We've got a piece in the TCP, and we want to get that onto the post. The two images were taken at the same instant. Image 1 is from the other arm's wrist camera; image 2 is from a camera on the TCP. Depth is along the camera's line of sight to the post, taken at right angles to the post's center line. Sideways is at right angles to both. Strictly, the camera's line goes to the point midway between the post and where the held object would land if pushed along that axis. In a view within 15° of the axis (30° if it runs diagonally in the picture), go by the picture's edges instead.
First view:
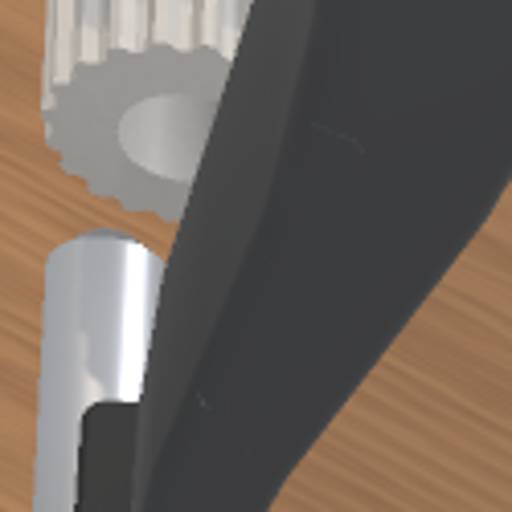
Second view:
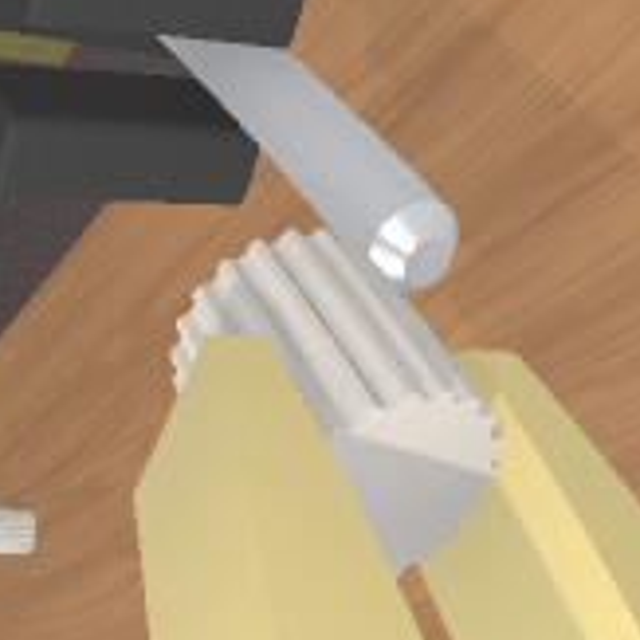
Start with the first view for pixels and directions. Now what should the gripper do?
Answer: Shift the piece 4.4 mm left and 11.5 mm farther from the camera. Then push it straight on.
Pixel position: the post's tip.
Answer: (109, 247)
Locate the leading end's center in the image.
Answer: (187, 139)
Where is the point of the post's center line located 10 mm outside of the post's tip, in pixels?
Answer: (115, 110)
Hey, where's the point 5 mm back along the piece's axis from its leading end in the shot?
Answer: (190, 65)
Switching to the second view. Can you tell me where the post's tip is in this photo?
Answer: (427, 263)
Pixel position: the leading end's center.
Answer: (280, 331)
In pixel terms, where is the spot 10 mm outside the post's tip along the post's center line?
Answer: (500, 352)
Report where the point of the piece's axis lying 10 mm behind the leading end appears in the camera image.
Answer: (342, 428)
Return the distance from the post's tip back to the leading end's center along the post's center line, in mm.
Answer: 0.2
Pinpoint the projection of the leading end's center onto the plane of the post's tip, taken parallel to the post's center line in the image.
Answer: (279, 330)
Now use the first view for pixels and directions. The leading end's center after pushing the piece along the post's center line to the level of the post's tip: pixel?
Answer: (187, 142)
